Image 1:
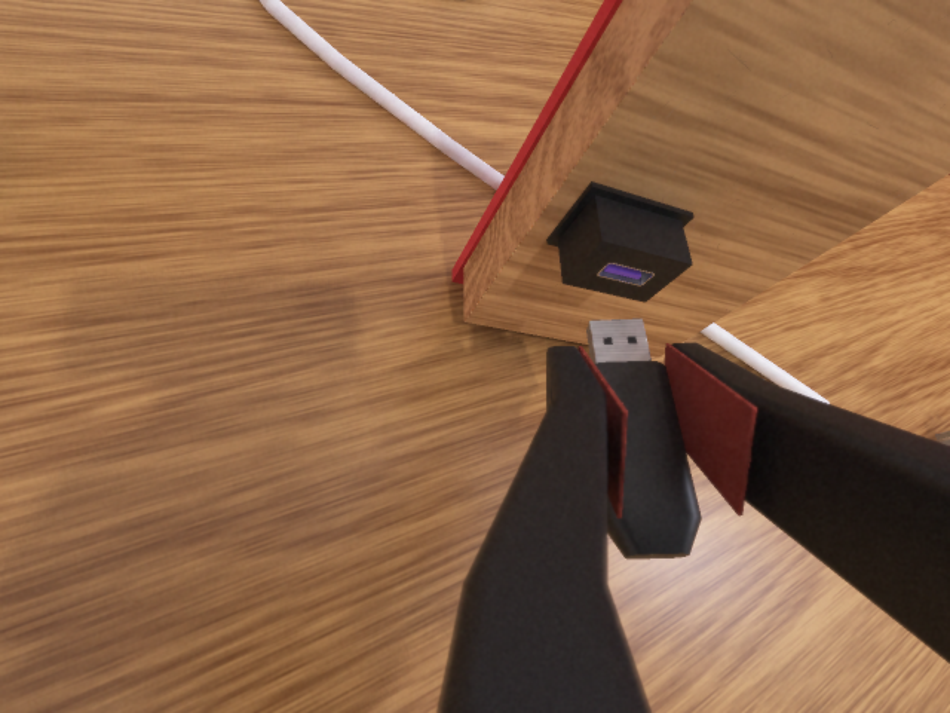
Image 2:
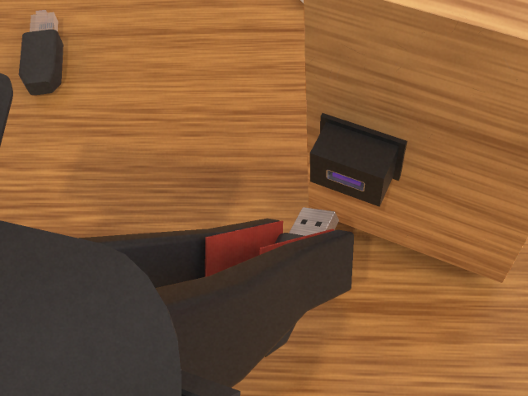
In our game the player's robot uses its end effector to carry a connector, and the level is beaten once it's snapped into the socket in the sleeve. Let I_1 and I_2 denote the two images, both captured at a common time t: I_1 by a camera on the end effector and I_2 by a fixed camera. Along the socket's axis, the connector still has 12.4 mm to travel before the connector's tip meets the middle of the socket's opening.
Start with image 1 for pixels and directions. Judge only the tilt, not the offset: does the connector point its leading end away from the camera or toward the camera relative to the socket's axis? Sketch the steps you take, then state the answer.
If it were straight, the connector would be seen about 61° from end-on
It's seen about 58° from end-on
Its back end leans 61 - 58 = 3° toward the camera, so its leading end points away from the camera
So: Away

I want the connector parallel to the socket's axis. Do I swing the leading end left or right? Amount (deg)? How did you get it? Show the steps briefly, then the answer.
Leading end at (613, 324)
30 mm back along its center line: (637, 451)
If it were straight, that would be at (634, 453)
The difference has a component of 3.7 px right
At about 5.21 px/mm, that's 3.7 / 5.21 = 0.7 mm
Its back end leans asin(0.7 / 30) = 1° that way, so its leading end points left
So: 1° right

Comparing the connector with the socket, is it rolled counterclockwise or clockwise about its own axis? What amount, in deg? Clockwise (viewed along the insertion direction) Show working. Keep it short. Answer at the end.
Across its leading end, its midline runs from (587, 325) to (640, 323)
Matched to the socket, that would run from (591, 319) to (635, 329)
So it's rolled about 23° counterclockwise
So: 23° counterclockwise

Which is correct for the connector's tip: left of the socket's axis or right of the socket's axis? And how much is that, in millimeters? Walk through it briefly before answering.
Leading end at (613, 324), socket at (625, 274)
Gap along the axis ≈ 12.4 mm
Pushed straight in, it lands at (606, 279)
Its miss has a component of 19.7 px left
Scale that way ≈ 4.4 px/mm
Offset = 19.7 / 4.4 = 4.5 mm
So: 4.5 mm left
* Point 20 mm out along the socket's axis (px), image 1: (639, 349)
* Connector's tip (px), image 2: (321, 213)
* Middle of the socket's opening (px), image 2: (345, 180)
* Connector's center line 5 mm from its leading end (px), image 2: (314, 225)
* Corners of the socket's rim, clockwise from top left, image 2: (327, 169), (364, 182), (363, 191), (327, 178)
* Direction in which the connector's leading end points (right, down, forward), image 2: [0.44, -0.76, 0.48]
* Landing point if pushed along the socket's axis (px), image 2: (336, 182)

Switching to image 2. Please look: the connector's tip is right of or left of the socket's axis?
Left

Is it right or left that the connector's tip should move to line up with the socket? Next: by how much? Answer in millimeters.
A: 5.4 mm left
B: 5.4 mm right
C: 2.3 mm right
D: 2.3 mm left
C

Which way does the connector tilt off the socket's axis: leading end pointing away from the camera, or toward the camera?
Away
